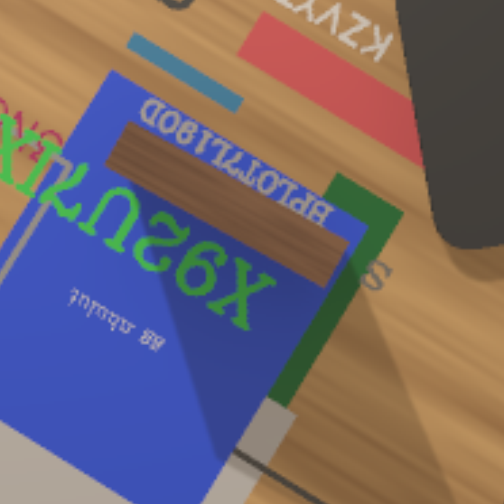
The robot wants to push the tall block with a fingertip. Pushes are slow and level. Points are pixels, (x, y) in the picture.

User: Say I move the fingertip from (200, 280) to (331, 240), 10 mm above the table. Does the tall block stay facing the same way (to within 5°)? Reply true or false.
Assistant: false
